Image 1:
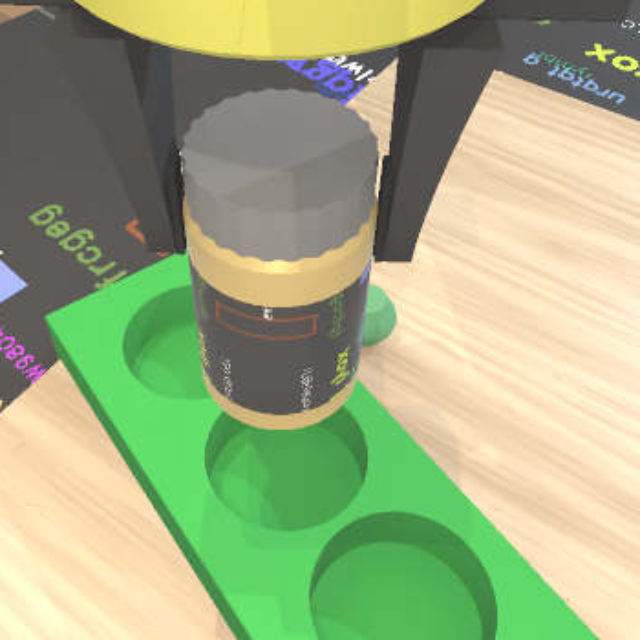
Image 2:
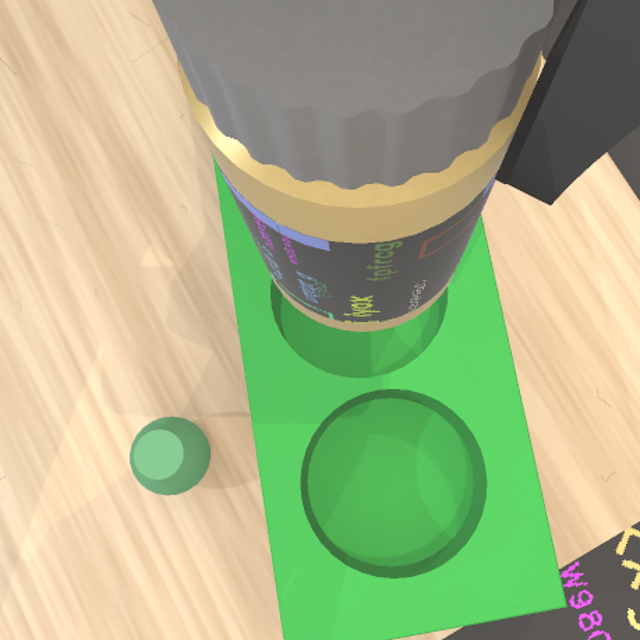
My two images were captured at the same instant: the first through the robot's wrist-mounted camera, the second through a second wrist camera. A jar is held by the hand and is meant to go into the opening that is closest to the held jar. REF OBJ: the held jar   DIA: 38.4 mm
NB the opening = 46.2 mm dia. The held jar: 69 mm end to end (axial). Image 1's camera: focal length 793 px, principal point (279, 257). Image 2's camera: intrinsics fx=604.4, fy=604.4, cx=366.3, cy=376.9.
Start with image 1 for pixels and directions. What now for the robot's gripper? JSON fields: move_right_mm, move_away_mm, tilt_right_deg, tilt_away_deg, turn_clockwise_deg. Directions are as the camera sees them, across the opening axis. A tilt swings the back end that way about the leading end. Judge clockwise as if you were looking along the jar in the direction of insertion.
{"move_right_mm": 1.7, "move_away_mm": -1.1, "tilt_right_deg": 0, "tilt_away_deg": 0, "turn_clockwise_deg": 0}
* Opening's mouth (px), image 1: (286, 452)
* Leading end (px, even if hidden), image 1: (280, 366)
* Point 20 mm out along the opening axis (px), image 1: (286, 413)
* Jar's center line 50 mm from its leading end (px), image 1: (280, 220)
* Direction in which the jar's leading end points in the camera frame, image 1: [0.00, 0.69, 0.72]
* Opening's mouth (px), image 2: (359, 290)
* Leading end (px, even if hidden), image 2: (362, 238)
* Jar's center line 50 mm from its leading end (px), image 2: (359, 67)
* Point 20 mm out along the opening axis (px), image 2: (358, 264)
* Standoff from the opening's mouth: 40 mm
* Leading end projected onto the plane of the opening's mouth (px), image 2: (363, 296)
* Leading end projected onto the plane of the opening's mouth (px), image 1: (280, 449)

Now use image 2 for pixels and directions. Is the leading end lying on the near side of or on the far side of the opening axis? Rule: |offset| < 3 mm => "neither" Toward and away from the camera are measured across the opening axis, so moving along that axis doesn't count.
neither
